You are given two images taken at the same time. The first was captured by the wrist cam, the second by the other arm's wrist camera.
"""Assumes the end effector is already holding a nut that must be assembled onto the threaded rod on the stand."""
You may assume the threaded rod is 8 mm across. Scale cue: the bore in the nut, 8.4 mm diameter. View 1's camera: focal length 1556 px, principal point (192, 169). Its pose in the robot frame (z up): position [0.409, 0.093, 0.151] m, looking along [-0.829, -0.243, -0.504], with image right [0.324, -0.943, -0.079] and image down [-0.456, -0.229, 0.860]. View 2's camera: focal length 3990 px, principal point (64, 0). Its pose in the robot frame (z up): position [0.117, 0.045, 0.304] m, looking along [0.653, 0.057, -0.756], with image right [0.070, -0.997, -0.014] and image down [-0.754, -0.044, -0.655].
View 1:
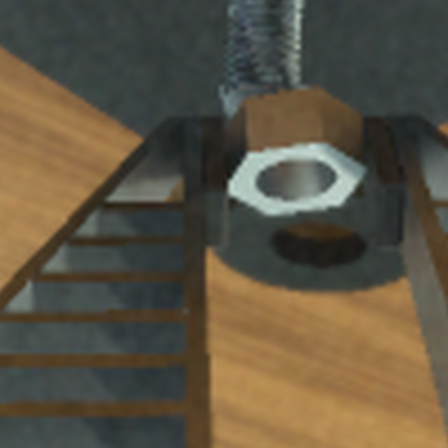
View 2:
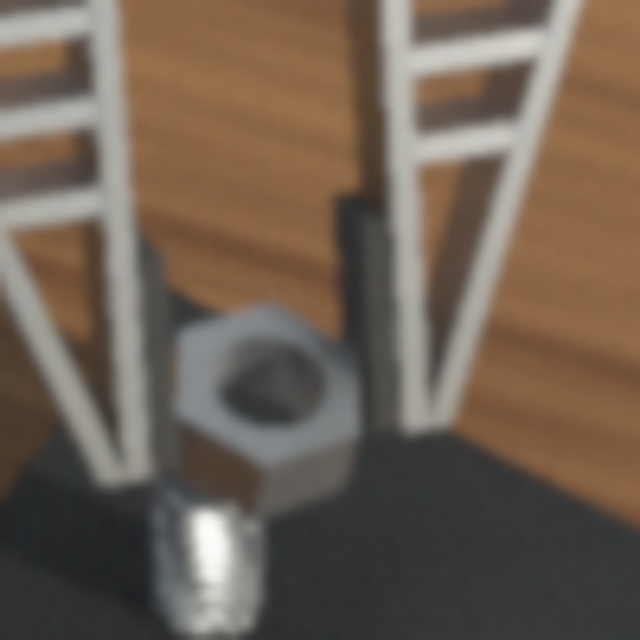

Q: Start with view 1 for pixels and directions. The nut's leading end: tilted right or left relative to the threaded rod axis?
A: Left

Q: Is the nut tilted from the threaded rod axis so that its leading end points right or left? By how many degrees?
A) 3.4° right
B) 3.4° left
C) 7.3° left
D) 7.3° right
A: C
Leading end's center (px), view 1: (290, 123)
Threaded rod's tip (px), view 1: (258, 108)
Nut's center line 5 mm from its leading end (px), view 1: (294, 164)
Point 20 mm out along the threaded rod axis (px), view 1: (246, 280)
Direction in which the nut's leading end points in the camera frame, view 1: [-0.05, -0.86, 0.51]
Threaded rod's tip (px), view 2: (210, 467)
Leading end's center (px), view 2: (255, 440)
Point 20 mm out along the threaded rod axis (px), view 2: (214, 301)
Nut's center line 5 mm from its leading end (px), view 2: (265, 397)
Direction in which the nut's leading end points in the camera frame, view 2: [-0.11, 0.68, 0.72]
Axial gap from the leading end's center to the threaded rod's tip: 1.8 mm
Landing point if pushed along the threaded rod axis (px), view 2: (254, 454)
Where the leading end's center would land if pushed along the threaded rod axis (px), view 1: (291, 108)

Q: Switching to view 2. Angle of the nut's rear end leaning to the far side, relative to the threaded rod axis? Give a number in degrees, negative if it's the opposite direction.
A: 2.9
